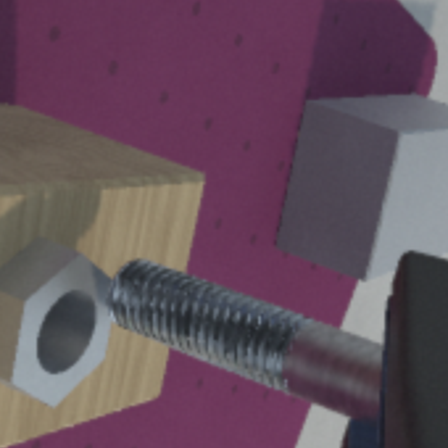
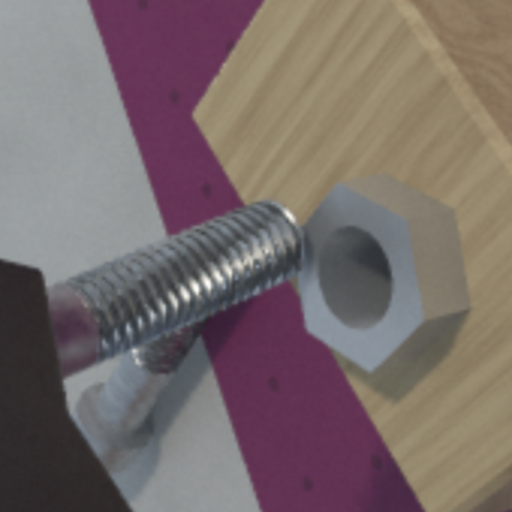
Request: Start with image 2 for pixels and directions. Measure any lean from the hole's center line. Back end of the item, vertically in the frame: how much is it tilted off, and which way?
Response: 9°, down
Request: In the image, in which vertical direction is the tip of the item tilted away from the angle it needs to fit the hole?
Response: Up
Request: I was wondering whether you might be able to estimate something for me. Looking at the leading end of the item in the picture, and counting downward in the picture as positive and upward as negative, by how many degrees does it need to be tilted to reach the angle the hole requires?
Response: +9°
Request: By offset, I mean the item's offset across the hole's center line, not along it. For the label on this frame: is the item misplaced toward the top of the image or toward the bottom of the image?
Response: Top
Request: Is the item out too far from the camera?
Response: Yes
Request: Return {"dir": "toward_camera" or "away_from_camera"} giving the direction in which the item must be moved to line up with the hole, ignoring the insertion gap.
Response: {"dir": "toward_camera"}
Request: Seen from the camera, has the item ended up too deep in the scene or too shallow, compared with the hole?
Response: Too deep
